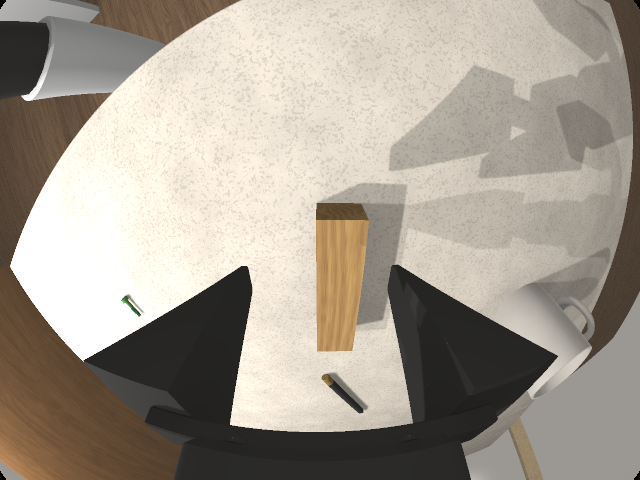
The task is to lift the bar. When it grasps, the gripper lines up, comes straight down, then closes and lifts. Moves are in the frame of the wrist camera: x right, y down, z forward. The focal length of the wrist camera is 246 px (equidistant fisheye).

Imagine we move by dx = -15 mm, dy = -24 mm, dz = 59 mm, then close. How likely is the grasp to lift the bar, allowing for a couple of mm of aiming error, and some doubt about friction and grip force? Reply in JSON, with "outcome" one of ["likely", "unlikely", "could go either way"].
{"outcome": "unlikely"}
